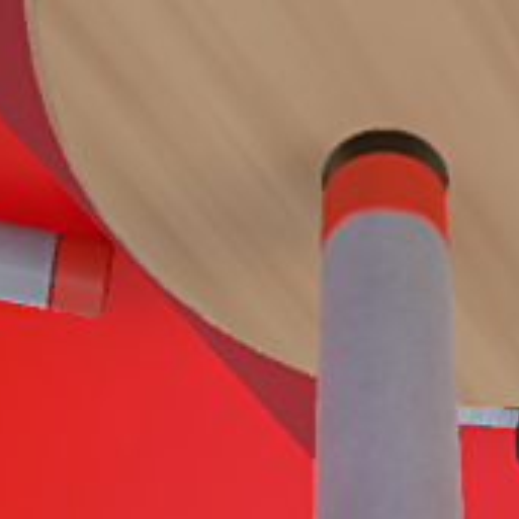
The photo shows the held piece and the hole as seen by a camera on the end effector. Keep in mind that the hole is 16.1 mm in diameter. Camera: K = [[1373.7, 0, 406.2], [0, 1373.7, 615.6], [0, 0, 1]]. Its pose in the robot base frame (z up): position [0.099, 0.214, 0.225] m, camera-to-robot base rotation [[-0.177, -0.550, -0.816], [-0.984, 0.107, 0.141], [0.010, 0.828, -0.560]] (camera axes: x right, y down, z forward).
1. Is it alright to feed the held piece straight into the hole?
Yes. It's lined up and straight, so push it straight in.
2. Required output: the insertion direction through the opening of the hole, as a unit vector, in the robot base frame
[0.00, 0.00, -1.00]
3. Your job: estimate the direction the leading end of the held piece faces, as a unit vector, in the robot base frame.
[0.00, 0.01, -1.00]
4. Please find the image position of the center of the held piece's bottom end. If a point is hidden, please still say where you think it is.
(384, 200)
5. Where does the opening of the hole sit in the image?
(385, 182)
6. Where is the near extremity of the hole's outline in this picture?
(385, 128)
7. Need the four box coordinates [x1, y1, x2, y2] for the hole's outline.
[321, 128, 448, 232]
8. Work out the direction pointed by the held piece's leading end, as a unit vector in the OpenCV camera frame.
[-0.02, -0.83, 0.56]
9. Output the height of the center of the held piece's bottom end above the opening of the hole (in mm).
3 mm
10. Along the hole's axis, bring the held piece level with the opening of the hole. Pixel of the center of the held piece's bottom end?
(384, 183)
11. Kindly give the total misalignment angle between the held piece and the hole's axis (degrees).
1°
